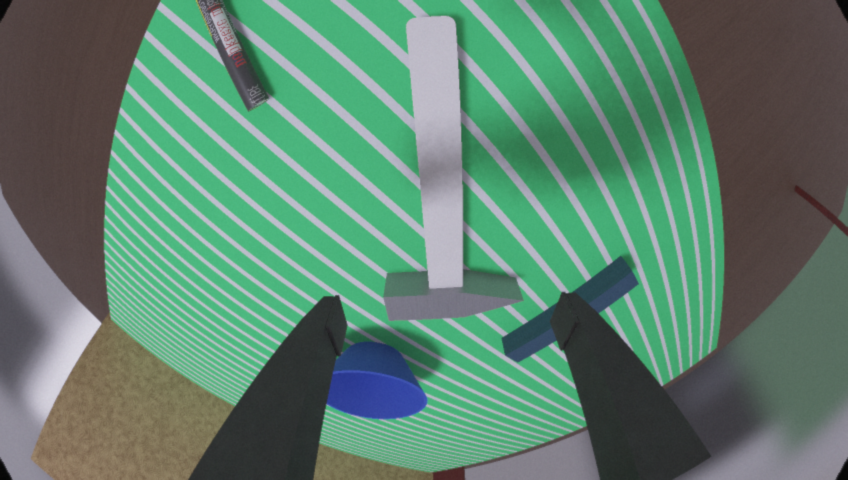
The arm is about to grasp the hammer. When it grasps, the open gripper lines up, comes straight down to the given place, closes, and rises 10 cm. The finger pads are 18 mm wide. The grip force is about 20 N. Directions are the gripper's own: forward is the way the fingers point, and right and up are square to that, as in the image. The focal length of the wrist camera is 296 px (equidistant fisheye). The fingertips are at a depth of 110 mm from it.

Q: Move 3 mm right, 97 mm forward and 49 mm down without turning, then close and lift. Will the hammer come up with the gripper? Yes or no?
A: Yes

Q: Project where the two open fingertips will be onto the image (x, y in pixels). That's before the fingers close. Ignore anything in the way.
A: [386, 256] and [499, 256]

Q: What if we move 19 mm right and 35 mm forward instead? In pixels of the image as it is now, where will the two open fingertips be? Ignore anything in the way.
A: [398, 255] and [566, 254]

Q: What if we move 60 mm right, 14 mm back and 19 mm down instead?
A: [495, 368] and [654, 343]

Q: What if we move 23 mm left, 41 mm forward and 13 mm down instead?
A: [323, 267] and [482, 268]

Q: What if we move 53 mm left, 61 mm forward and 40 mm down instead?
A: [297, 279] and [424, 281]

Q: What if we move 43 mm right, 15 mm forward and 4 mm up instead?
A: [452, 277] and [622, 271]

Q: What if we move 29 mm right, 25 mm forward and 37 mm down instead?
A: [420, 323] and [568, 316]

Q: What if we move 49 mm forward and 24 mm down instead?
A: [369, 274] and [517, 273]
